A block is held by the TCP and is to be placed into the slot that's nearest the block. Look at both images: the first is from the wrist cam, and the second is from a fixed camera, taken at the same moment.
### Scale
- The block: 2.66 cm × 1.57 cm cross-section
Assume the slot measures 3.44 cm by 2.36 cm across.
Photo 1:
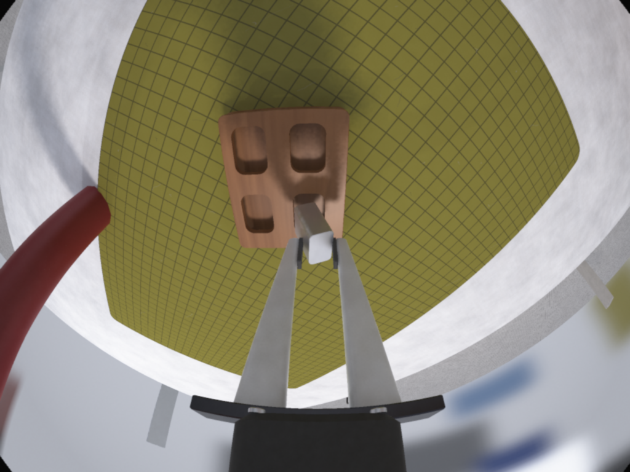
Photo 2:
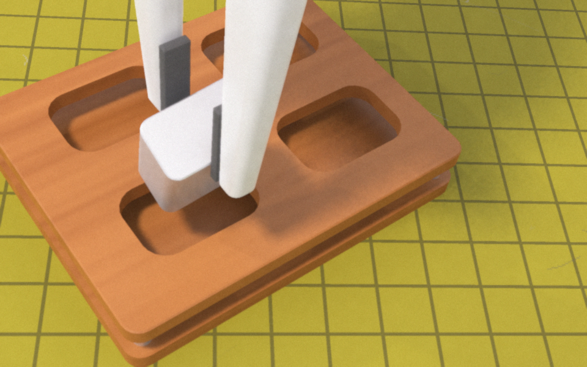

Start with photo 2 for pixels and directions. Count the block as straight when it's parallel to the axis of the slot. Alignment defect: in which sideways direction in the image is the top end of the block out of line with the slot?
Right
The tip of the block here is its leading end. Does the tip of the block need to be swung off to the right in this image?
Yes.
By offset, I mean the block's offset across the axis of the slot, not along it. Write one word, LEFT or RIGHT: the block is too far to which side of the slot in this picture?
RIGHT
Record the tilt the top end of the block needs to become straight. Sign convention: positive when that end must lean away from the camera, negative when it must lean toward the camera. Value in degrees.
22°
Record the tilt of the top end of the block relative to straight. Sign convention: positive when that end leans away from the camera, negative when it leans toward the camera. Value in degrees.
-22°
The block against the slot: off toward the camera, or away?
away
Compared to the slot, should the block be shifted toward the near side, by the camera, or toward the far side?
Toward the near side, 3.6 mm.
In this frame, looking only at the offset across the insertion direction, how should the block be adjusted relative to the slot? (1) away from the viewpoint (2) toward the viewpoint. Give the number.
2
